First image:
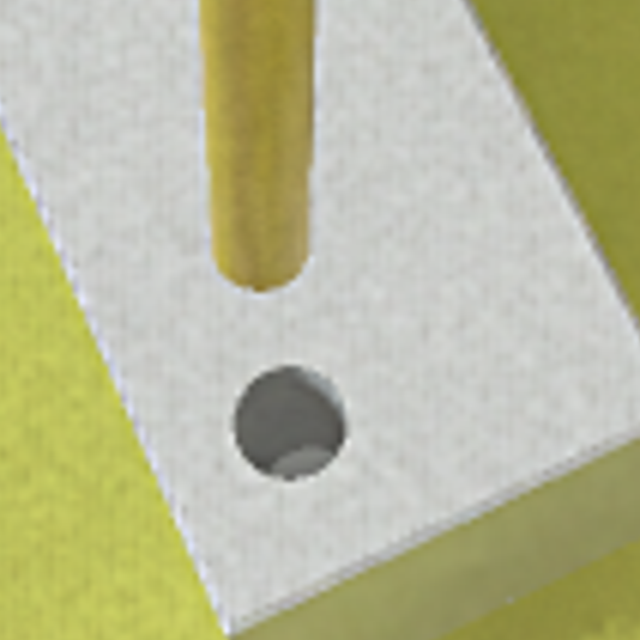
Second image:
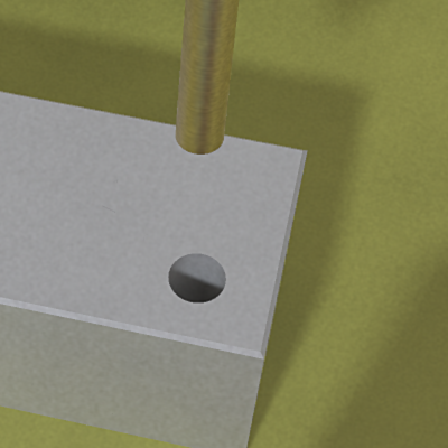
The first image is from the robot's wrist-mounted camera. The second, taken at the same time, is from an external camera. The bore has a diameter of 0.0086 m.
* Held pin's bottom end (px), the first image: (260, 244)
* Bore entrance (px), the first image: (290, 422)
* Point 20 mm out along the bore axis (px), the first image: (269, 344)
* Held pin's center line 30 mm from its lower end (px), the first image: (257, 44)
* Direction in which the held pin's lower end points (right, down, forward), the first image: [0.00, 0.50, 0.87]
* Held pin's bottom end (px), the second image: (199, 135)
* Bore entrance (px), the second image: (197, 278)
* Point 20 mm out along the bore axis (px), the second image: (206, 204)
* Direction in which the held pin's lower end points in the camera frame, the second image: [0.01, 0.60, 0.80]
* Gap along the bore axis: 34 mm
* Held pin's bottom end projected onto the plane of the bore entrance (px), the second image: (185, 266)
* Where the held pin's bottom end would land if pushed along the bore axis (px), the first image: (297, 388)

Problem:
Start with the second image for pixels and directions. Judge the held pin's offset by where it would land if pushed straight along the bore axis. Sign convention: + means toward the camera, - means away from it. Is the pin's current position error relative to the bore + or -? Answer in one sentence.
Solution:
The error is -.

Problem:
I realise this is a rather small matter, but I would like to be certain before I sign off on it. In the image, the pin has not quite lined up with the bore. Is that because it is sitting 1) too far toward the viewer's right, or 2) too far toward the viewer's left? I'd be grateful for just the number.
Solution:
2

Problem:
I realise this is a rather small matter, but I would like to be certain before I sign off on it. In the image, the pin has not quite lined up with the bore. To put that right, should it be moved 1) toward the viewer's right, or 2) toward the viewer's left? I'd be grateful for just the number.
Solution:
1

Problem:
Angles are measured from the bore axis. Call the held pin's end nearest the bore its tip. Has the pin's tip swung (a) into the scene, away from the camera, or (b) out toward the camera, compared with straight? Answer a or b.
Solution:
b
